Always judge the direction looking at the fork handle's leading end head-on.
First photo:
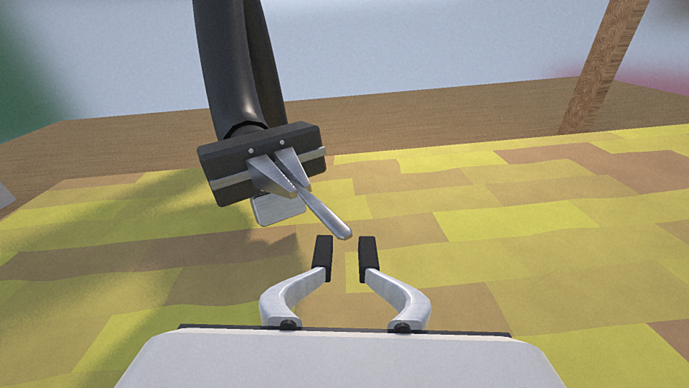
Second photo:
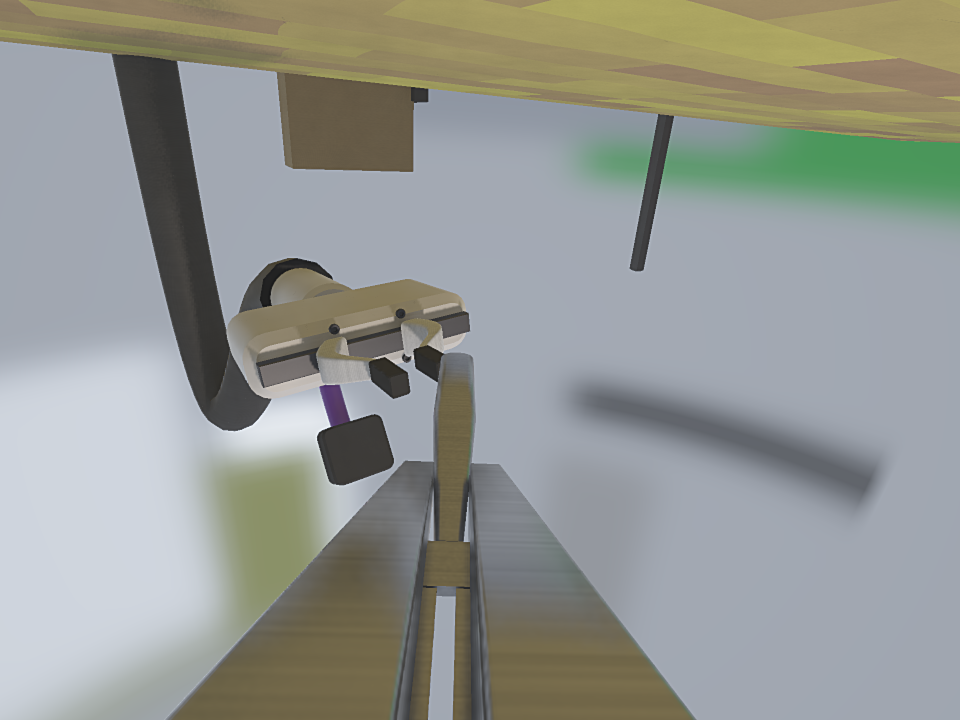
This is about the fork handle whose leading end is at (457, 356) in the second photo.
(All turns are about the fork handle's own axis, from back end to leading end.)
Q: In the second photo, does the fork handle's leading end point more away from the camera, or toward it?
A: away
